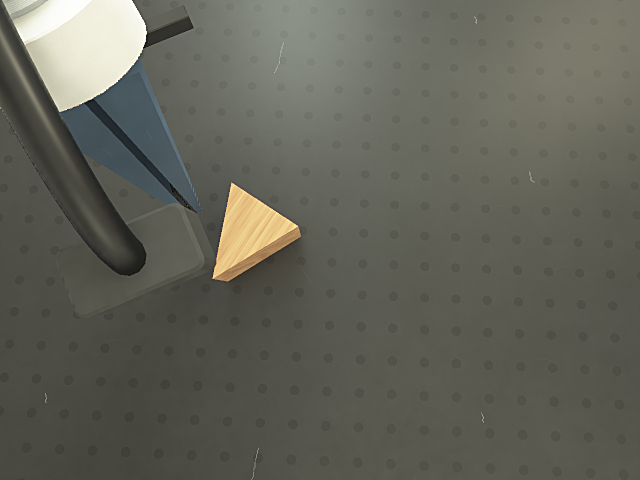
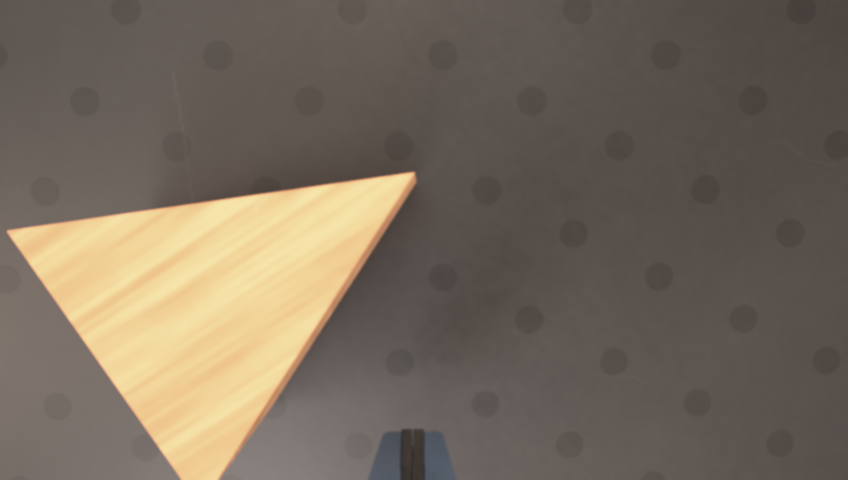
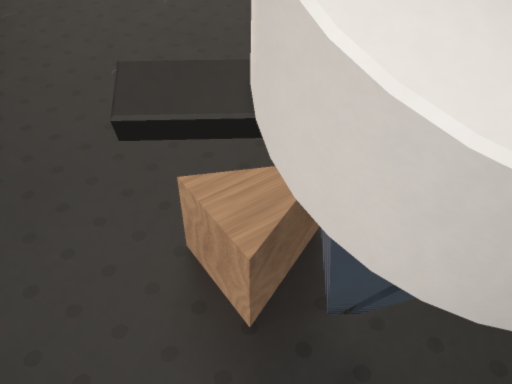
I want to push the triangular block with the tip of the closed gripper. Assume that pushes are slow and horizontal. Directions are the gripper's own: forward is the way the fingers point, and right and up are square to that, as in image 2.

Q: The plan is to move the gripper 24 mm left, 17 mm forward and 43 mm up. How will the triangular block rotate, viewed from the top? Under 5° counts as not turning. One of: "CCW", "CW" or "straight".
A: CCW

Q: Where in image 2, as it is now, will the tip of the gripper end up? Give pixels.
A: (294, 228)

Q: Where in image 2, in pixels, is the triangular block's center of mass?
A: (250, 284)

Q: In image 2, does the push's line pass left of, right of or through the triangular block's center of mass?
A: Right of it

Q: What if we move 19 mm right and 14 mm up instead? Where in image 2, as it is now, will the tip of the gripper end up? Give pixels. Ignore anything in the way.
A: (510, 395)
